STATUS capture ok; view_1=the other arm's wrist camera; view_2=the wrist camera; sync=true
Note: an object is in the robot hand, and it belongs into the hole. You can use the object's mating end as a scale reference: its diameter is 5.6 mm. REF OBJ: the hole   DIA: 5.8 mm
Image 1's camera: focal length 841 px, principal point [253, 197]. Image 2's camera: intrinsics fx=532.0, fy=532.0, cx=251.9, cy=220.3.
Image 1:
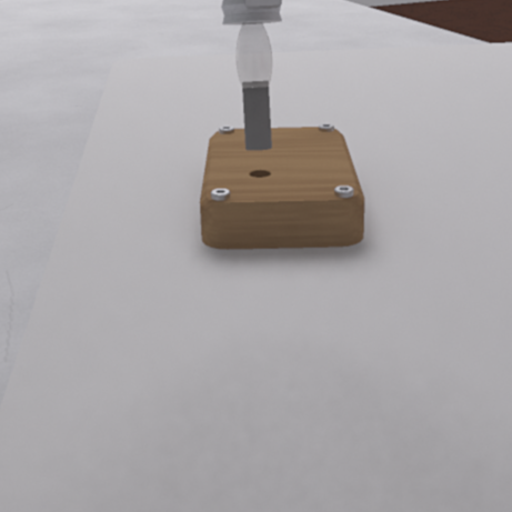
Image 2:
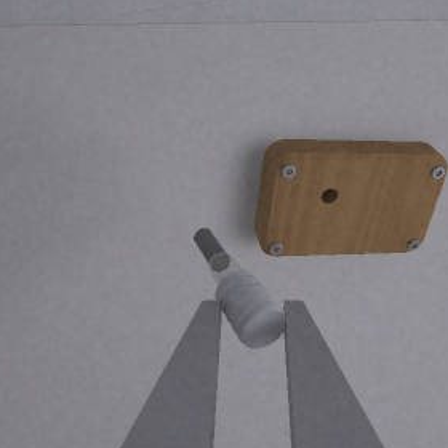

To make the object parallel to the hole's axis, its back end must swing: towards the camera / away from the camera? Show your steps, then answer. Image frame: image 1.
If it were straight, the object would be seen about 71° from end-on
It's seen about 85° from end-on
Its back end leans 85 - 71 = 14° away from the camera, so its tip points towards the camera
So: towards
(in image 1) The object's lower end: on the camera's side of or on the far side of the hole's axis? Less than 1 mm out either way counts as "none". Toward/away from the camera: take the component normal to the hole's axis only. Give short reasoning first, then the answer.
Image 1: tip at [258, 149], hole at [260, 173]
Image 2: tip at [202, 235], hole at [329, 196]
Let g be the gap along the axis, d the offset away from image 1's camera, and s the offset to the right in image 1
s ≈ -0.2 mm
In image 1 it looks 5.1 mm out along the axis: 0.94 g + 0.35 d = 5.1
In image 2 it looks -36.6 mm across the axis (right is positive): 0.8 d - 0.61 s = -36.6
Solving: g = 22.5 mm, d = -45.9 mm
So: camera's side
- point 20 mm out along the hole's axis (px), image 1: [258, 101]
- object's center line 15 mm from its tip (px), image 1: [255, 76]
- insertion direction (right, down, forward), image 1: [0.02, 0.93, 0.37]
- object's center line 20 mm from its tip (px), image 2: [229, 276]
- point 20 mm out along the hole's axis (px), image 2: [349, 228]
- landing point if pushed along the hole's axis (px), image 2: [194, 196]
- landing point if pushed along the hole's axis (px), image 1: [261, 247]
